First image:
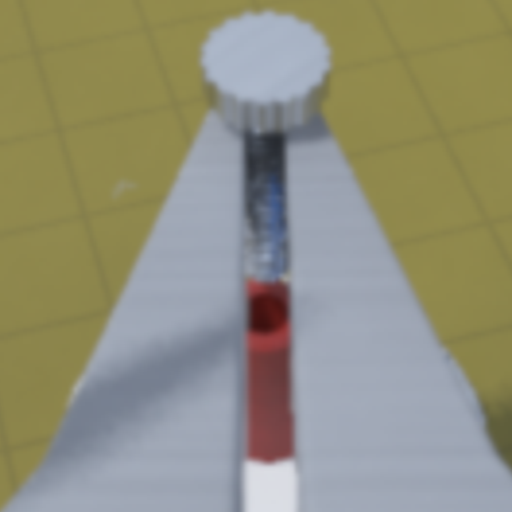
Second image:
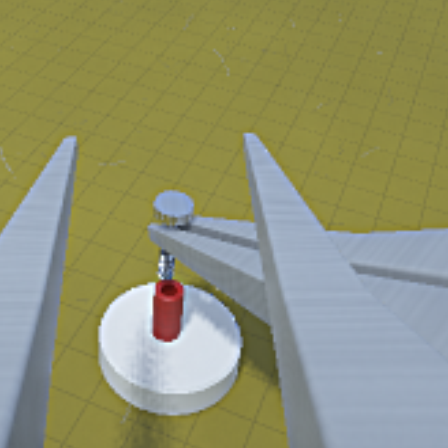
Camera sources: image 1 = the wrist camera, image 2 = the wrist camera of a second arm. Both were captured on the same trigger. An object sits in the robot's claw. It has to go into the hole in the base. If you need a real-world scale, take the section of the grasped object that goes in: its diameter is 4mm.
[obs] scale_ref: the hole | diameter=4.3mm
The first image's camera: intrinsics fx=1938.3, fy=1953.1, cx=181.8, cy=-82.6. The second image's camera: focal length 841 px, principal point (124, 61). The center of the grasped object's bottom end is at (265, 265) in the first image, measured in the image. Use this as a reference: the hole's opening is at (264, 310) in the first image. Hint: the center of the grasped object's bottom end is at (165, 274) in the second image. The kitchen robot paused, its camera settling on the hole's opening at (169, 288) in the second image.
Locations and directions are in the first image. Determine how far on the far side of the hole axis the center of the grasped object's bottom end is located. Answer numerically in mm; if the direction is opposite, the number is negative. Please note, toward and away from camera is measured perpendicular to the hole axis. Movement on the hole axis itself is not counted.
1.7
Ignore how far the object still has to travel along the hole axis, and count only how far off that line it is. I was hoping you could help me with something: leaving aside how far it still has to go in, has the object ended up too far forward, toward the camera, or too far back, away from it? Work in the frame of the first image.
back
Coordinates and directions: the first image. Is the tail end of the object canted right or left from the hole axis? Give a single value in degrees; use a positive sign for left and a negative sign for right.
-1.2
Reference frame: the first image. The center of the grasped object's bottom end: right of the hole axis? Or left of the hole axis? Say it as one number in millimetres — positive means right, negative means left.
0.2
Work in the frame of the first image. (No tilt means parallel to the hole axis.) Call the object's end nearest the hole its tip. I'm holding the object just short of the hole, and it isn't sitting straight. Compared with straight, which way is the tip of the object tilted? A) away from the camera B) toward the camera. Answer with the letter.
A
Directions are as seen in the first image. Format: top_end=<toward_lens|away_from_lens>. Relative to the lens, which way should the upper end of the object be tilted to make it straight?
top_end=away_from_lens
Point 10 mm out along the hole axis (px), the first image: (261, 225)
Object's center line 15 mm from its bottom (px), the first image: (265, 136)
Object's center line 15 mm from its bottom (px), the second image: (170, 230)
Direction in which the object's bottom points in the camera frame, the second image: [-0.06, 0.86, 0.50]
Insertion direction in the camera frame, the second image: [-0.03, 0.86, 0.50]
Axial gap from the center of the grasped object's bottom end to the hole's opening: 3.4 mm
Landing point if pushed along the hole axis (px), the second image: (164, 284)
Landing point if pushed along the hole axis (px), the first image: (266, 293)
